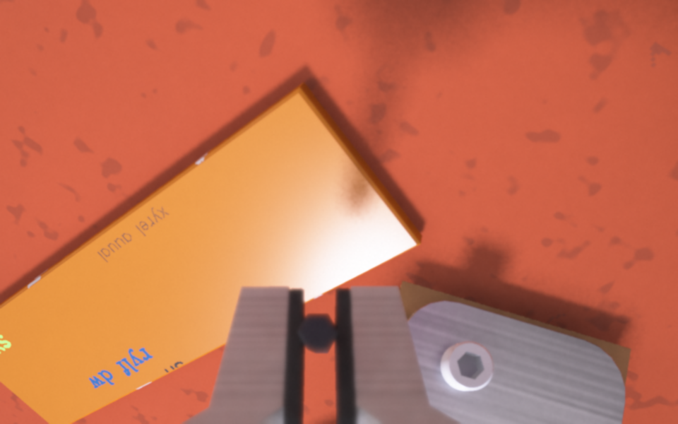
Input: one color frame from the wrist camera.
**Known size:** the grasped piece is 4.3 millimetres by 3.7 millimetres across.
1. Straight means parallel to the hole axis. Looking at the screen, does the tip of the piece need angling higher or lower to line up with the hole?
Lower

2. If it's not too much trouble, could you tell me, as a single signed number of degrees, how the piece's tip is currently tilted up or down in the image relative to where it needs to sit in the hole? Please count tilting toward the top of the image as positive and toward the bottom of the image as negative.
+2.8°

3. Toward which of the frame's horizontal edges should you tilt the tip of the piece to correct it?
Toward the bottom edge

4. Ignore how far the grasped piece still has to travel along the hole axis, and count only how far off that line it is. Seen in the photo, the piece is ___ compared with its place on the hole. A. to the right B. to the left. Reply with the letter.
B

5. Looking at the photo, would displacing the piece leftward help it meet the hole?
No

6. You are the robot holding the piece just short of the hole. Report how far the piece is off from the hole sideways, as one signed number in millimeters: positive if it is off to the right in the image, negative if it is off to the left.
-27.5 mm

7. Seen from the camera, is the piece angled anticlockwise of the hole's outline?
Yes

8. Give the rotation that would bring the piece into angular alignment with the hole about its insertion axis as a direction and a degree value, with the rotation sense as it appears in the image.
clockwise 17.0 deg

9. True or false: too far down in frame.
False
